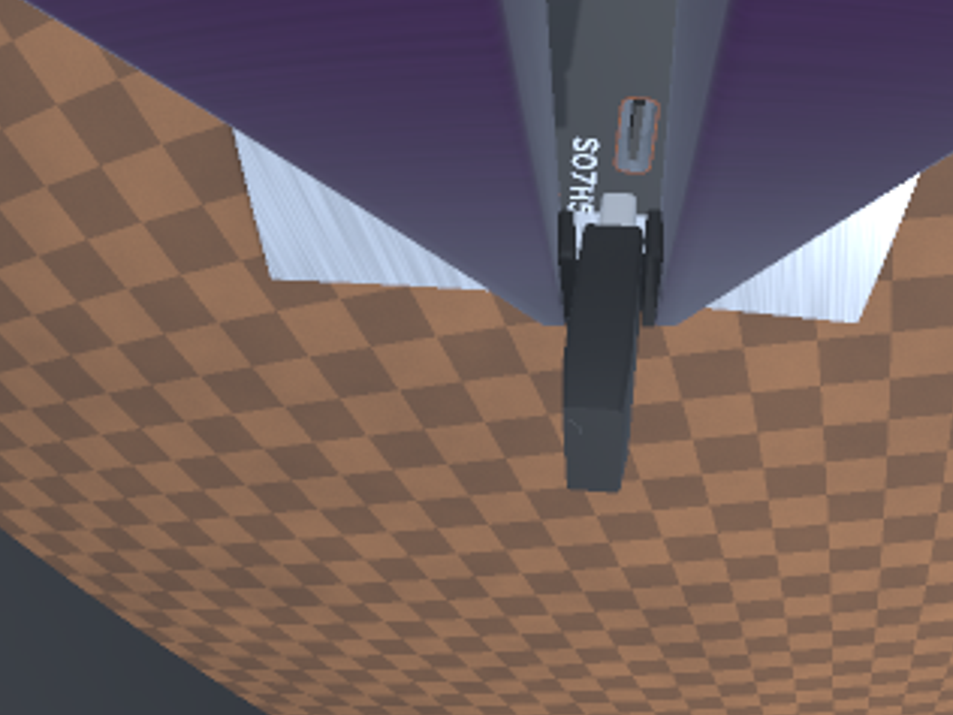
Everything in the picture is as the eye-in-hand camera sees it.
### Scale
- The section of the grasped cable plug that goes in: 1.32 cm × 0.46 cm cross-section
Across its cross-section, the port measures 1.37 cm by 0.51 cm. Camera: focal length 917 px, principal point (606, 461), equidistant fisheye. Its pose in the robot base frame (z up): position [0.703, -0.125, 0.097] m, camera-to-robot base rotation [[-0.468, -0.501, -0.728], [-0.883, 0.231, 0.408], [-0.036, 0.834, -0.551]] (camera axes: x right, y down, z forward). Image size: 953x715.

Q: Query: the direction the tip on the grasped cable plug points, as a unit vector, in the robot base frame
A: [-0.02, -0.05, -1.00]
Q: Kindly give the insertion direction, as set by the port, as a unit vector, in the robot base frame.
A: [0.00, 0.00, -1.00]
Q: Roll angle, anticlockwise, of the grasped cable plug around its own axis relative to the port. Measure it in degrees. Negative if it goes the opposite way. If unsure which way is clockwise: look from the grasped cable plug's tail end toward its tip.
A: +4
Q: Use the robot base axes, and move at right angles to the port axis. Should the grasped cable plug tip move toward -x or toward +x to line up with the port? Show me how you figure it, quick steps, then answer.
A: Move to the right ≈ 2.1 mm, along [-0.47, -0.88, 0.00]
Move away from the viewer ≈ -2.3 mm, along [-0.88, 0.47, 0.00]
x: 2.1 × -0.47 + -2.3 × -0.88 = 1.0 mm
Final answer: +x
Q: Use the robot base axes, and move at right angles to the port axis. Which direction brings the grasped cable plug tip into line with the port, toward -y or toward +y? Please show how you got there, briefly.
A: Move to the right ≈ 2.1 mm, along [-0.47, -0.88, 0.00]
Move away from the viewer ≈ -2.3 mm, along [-0.88, 0.47, 0.00]
y: 2.1 × -0.88 + -2.3 × 0.47 = -2.9 mm
Final answer: -y
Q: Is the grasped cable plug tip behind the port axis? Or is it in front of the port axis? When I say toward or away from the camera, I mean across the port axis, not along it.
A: behind
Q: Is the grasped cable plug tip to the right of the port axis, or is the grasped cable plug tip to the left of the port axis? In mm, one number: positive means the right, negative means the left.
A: -2.1
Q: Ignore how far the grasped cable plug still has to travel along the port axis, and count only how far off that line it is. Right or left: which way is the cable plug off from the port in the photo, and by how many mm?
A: Left, 2.1 mm
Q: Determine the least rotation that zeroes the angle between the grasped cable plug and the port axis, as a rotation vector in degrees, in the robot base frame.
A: [3, -1, 0]
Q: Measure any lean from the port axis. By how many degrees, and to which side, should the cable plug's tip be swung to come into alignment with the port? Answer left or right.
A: 3 degrees, left
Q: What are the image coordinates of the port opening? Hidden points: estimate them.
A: (636, 136)
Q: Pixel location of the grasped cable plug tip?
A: (619, 228)
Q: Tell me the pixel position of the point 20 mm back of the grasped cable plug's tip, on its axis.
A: (606, 336)
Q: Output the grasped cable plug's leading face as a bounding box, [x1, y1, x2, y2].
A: [602, 190, 636, 263]
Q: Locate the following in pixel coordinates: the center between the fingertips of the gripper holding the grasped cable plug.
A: (609, 307)
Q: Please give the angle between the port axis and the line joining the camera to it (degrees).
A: 36
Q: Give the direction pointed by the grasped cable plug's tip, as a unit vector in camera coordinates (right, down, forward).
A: [0.09, -0.83, 0.54]
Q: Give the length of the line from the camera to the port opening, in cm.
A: 14.0 cm
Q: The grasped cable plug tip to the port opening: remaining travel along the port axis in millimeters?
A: 18.5 mm
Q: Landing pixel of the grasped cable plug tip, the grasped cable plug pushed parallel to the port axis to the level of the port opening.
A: (622, 148)
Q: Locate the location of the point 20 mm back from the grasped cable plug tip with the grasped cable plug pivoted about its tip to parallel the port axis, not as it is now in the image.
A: (614, 336)
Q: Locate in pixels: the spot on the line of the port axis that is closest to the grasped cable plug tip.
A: (634, 216)
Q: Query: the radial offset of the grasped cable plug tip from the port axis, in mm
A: 3.1
